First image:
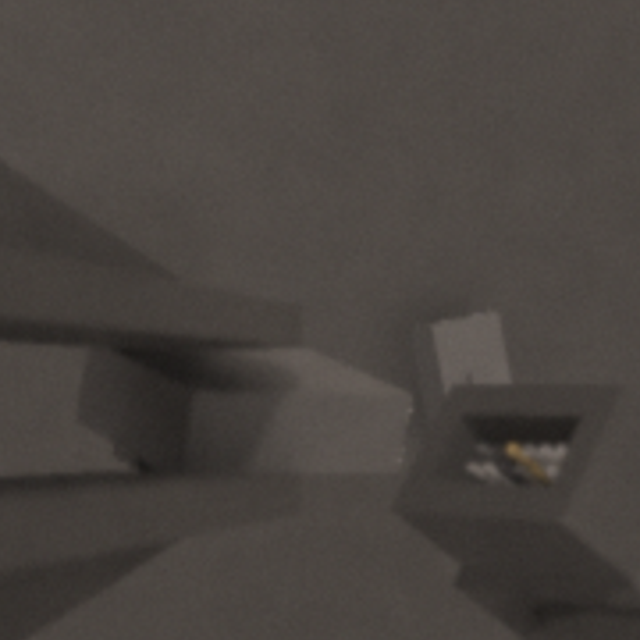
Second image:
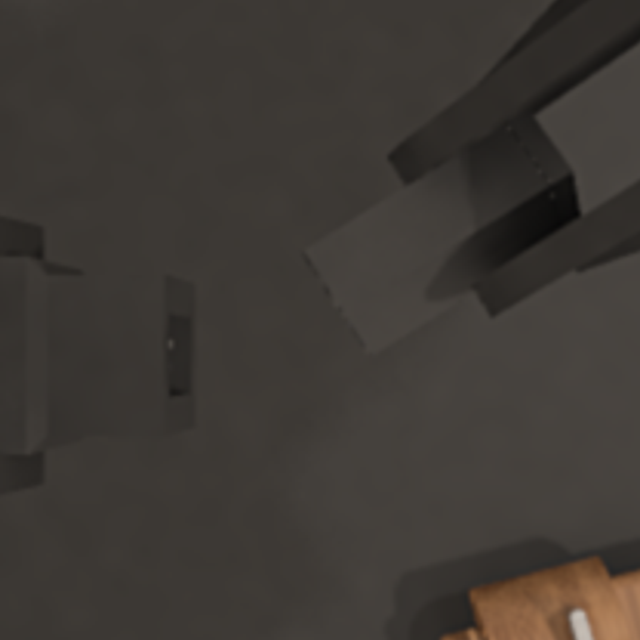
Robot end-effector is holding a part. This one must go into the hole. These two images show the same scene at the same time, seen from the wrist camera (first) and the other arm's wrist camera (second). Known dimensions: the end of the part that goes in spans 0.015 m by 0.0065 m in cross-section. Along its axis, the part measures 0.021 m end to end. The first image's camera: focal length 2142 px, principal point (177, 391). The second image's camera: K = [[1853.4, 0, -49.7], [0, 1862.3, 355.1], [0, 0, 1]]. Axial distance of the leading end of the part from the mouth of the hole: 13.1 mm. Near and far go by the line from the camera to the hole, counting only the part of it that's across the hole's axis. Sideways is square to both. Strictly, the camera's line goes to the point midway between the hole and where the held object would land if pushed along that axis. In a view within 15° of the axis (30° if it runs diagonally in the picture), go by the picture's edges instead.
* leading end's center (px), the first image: (353, 408)
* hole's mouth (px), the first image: (503, 449)
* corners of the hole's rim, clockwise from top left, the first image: (460, 414), (582, 415), (549, 486), (428, 480)
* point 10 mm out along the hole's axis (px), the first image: (426, 385)
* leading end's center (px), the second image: (336, 306)
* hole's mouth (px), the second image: (180, 355)
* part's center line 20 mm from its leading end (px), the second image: (540, 179)
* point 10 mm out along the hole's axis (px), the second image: (297, 355)
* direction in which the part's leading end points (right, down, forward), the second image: [-0.82, 0.53, 0.19]
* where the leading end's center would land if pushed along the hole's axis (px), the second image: (185, 307)
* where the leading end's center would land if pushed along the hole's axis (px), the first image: (455, 490)

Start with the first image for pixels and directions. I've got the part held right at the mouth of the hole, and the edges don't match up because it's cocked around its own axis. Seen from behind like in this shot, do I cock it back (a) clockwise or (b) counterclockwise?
b

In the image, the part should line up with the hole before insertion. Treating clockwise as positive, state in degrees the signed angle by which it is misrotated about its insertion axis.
+15°

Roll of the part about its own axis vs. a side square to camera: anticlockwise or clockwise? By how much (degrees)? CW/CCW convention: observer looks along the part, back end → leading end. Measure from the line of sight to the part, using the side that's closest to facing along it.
clockwise, 15°

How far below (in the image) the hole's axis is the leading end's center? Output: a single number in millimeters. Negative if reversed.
5

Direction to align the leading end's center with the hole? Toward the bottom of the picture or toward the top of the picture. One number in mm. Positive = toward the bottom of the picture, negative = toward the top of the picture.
-5

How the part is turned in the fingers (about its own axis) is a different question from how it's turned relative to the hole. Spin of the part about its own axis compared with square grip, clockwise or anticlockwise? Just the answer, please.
clockwise

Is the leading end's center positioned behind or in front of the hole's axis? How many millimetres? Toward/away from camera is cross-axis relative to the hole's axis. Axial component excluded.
behind, 2 mm

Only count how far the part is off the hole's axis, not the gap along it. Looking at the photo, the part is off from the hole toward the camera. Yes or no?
No

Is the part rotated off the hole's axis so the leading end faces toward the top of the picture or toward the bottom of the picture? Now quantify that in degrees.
up, 30°

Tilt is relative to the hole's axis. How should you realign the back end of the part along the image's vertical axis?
Tilt it up
